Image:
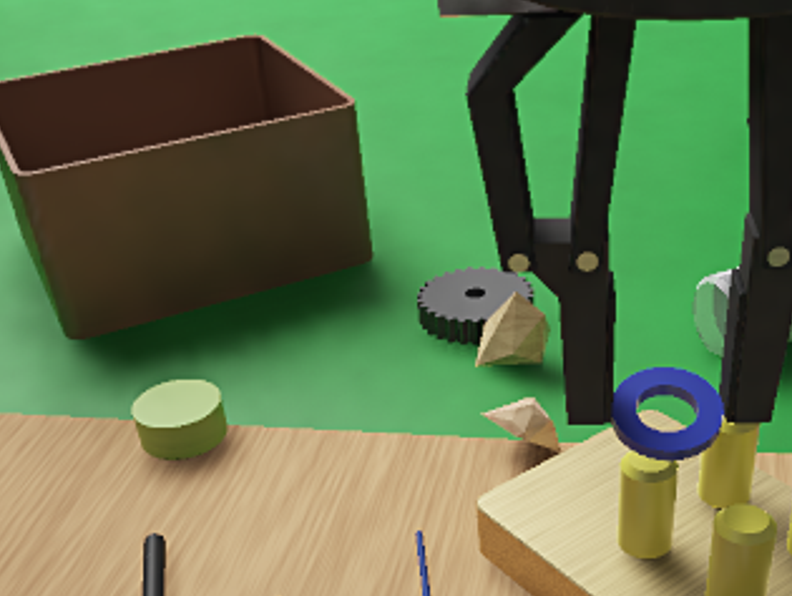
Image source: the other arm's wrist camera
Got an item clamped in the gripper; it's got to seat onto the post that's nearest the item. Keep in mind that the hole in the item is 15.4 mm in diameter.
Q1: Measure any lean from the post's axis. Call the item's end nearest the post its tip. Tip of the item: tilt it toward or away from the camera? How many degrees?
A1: Toward, 15°

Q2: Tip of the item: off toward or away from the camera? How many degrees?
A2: Away, 15°

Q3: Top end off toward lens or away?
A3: toward

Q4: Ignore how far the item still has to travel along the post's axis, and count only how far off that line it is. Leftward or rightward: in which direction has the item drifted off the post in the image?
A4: Rightward
